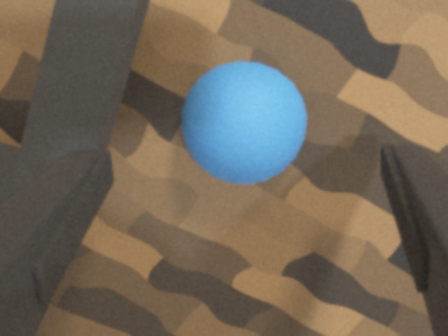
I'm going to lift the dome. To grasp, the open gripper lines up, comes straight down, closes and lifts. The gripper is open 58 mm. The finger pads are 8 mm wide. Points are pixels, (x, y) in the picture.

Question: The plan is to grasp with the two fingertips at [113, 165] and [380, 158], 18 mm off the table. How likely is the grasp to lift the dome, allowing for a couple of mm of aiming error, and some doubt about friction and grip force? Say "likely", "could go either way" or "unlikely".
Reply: unlikely
